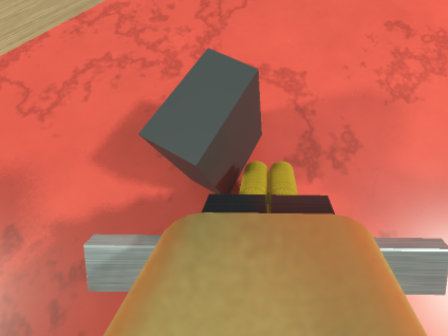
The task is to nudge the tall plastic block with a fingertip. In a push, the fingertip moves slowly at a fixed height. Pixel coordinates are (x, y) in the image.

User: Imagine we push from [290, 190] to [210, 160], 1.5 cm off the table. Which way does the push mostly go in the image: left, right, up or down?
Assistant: left

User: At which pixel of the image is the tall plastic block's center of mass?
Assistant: [218, 134]

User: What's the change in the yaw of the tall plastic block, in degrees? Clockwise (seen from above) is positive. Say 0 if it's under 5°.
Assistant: 53
